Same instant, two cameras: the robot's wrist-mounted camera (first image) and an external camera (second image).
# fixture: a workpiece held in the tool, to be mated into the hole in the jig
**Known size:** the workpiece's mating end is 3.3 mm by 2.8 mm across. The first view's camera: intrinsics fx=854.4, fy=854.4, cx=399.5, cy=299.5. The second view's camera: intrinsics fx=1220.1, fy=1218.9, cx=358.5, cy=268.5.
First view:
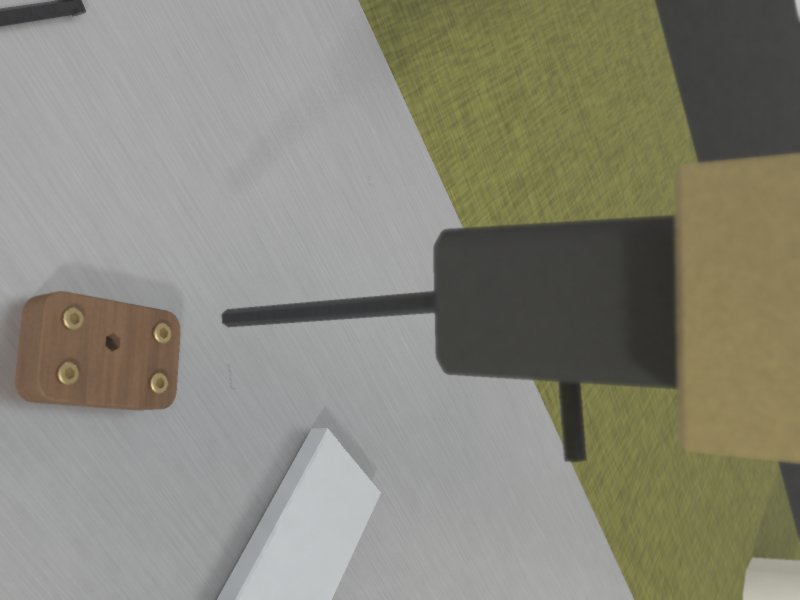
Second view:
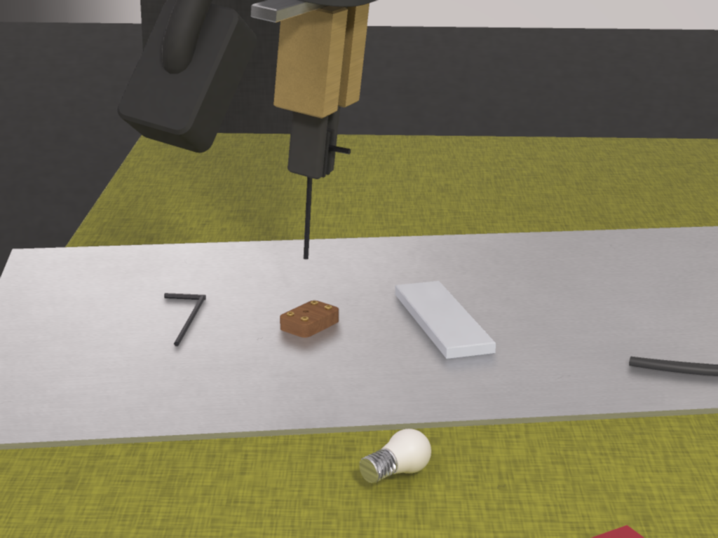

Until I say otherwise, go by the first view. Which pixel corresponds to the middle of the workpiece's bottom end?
x=226, y=318

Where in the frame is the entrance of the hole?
x=112, y=342

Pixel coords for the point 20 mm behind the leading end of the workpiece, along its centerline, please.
x=311, y=311

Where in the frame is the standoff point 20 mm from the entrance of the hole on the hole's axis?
x=177, y=333

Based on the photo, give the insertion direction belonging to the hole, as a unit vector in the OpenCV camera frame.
[-0.79, 0.11, 0.60]

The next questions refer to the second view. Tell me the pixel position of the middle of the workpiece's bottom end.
x=305, y=258

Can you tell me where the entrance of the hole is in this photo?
x=306, y=311

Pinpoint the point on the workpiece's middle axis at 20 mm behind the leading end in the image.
x=307, y=224

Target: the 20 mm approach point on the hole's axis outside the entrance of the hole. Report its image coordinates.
x=305, y=278

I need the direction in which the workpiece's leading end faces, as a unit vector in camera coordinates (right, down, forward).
[-0.06, 0.93, 0.36]

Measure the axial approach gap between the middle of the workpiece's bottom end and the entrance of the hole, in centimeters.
3.0 cm

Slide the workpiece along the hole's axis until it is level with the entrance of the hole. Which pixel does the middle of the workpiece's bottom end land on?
x=306, y=308

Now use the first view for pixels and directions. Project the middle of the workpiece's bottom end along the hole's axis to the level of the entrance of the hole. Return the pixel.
x=126, y=332

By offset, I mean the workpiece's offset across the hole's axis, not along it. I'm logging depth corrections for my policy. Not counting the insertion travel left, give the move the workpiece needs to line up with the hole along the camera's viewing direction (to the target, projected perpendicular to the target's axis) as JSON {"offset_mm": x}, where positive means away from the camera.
{"offset_mm": -3}

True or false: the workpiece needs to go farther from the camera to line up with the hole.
False

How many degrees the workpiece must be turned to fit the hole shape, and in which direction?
12° clockwise

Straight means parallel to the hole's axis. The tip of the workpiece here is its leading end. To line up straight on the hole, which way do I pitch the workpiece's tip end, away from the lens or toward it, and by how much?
Away from the lens, 2°

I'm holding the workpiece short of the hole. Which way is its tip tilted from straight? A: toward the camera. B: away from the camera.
A
